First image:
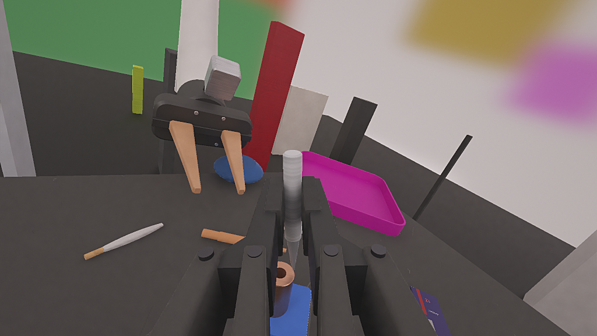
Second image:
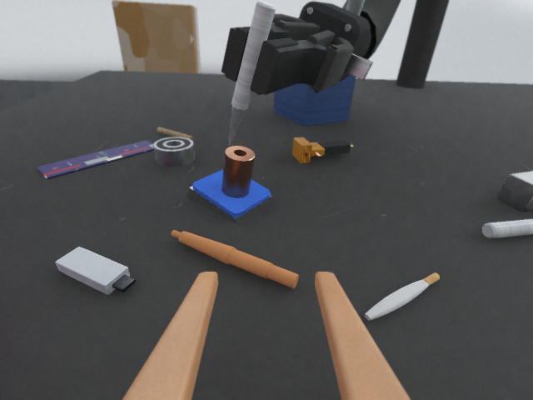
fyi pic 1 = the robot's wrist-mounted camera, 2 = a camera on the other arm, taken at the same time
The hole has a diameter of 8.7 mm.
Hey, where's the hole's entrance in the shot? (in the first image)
(279, 272)

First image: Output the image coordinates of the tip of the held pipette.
(293, 269)

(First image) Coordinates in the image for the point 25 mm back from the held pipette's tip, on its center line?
(293, 240)

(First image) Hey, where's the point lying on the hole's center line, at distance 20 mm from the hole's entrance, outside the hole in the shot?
(283, 249)

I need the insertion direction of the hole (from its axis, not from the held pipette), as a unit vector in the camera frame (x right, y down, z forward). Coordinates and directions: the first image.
[-0.16, 0.91, 0.38]

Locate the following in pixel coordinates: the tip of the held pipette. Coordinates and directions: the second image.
(229, 144)

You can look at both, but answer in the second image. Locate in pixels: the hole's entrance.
(240, 152)

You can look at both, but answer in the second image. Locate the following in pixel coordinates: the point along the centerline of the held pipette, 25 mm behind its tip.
(238, 109)

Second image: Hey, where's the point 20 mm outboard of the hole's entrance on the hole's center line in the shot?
(243, 124)

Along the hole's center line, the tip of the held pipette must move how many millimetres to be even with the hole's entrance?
3.3 mm

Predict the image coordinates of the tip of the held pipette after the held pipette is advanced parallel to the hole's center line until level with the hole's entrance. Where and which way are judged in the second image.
(228, 148)

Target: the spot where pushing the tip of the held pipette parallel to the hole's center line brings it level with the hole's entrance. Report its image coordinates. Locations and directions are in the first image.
(292, 273)

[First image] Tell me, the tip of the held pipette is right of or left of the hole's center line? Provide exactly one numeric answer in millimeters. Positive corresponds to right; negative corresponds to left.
8.3

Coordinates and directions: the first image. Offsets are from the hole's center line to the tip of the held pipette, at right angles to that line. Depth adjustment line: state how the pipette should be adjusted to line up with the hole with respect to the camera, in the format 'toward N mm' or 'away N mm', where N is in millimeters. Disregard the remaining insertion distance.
toward 1.7 mm

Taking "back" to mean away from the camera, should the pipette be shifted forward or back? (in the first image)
forward

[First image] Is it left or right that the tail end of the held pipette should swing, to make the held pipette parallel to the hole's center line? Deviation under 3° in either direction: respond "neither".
Right

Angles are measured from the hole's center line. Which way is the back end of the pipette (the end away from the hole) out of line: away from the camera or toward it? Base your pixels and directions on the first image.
Toward it

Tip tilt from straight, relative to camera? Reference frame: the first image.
1.5° away from the camera.
